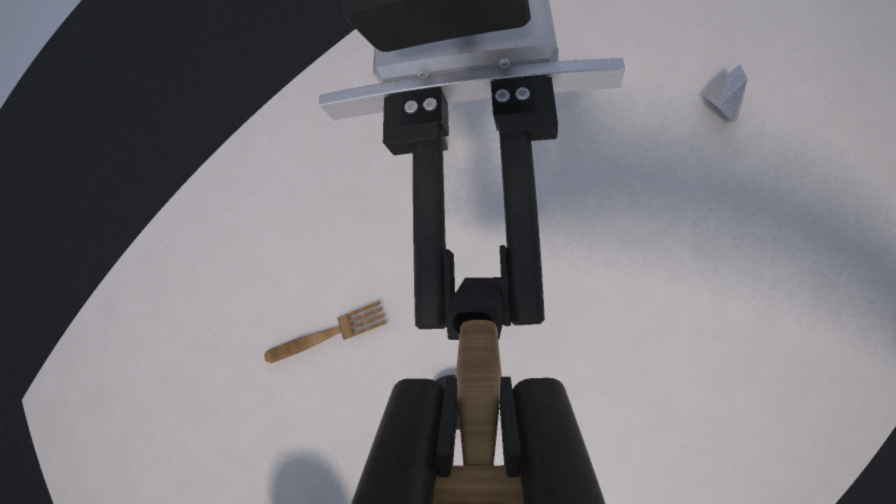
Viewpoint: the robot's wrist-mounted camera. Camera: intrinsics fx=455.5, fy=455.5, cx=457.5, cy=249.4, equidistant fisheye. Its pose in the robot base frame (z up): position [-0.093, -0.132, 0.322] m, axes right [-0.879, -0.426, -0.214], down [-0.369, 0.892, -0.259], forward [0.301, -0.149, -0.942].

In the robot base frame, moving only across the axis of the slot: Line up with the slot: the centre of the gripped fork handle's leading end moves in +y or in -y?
+y
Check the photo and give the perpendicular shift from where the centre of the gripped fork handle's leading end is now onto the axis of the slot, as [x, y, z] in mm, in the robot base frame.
[2.0, 1.6, -0.2]
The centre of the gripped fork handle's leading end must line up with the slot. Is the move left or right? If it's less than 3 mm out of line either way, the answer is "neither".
neither
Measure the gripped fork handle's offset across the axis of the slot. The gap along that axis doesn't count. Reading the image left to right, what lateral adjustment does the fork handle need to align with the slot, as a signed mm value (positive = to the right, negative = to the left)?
-2.0 mm
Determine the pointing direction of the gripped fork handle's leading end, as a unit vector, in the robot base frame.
[0.33, -0.34, -0.88]
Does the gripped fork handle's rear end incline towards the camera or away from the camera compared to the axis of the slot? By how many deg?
Towards, 3°
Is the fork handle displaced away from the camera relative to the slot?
No
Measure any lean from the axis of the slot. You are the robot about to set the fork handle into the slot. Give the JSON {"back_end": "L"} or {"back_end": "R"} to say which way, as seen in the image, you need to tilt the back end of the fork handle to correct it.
{"back_end": "L"}
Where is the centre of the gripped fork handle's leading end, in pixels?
(478, 325)
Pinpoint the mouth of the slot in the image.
(472, 323)
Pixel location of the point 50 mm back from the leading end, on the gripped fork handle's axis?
(478, 401)
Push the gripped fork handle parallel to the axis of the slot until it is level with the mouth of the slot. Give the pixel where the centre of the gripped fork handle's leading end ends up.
(479, 321)
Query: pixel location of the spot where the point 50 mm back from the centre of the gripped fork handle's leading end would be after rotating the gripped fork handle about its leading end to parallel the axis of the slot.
(449, 400)
